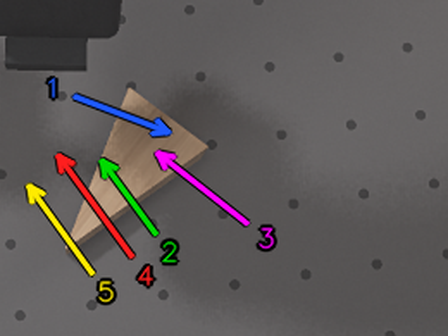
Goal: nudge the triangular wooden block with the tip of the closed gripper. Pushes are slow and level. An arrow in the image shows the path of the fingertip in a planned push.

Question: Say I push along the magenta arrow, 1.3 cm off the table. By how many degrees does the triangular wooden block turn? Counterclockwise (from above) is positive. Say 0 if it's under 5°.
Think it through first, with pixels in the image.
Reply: The push goes from (246, 222) to (158, 153).
In the image, it goes mostly left.
The center of mass is at (132, 166).
The push's line passes above the center of mass.
Pushing left, above the center of mass, turns it counterclockwise.
Answer: 28
